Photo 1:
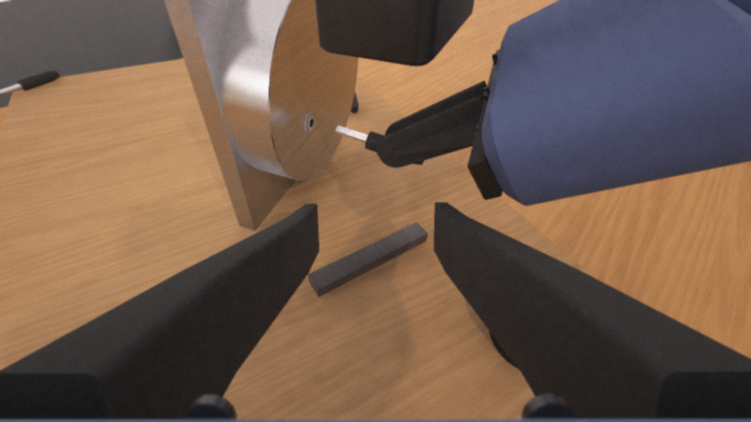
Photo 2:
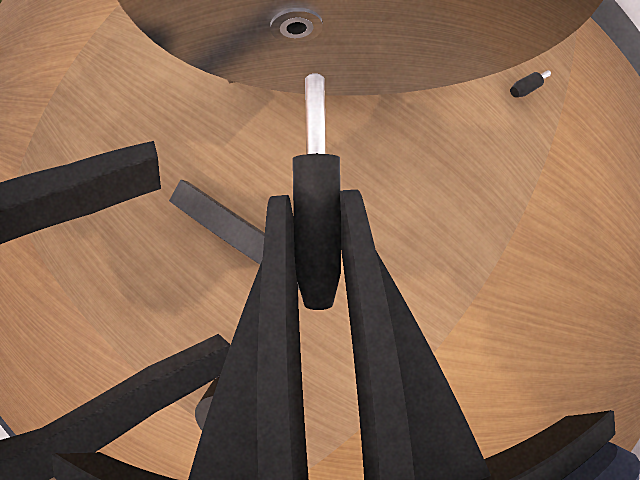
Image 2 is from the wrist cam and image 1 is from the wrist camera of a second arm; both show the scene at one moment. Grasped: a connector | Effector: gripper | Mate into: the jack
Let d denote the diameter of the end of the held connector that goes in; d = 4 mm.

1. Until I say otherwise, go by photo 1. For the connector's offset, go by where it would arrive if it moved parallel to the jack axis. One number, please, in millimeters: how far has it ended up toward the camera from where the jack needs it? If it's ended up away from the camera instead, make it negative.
-4 mm
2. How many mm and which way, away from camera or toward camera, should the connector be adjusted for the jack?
4 mm toward the camera.
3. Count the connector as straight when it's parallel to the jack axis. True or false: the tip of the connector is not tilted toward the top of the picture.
False
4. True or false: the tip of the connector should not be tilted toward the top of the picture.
True
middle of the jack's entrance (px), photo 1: (311, 123)
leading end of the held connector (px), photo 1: (336, 128)
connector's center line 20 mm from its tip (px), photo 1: (372, 141)
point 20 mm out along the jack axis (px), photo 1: (347, 131)
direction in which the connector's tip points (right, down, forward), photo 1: [-0.91, -0.35, 0.20]
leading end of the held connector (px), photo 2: (314, 76)
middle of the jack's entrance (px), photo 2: (296, 28)
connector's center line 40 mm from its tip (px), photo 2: (318, 268)
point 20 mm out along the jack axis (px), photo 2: (302, 102)
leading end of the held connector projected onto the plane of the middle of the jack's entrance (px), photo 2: (310, 32)
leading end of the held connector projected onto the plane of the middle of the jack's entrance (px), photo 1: (314, 123)
